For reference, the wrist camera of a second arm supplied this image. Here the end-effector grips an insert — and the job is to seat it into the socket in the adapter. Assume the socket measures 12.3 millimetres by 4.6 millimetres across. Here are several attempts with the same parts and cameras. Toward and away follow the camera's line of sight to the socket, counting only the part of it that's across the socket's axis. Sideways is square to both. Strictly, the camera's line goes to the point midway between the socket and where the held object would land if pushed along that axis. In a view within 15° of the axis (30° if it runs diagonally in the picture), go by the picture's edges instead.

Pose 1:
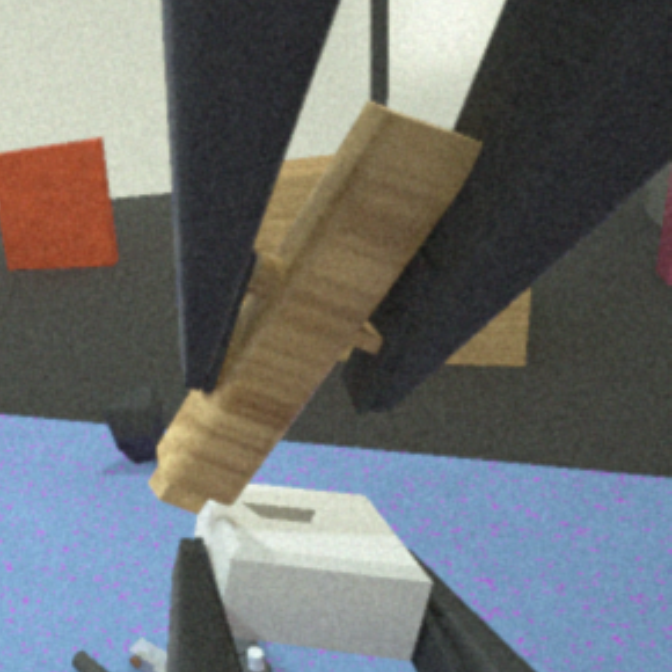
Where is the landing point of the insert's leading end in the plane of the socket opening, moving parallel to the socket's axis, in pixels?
[176, 508]

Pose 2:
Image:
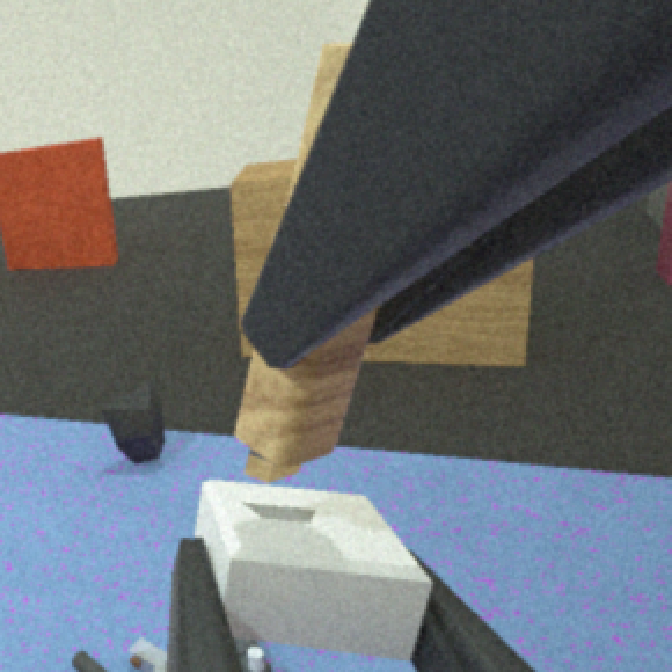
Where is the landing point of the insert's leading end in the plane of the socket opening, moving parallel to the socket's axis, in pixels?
[268, 509]
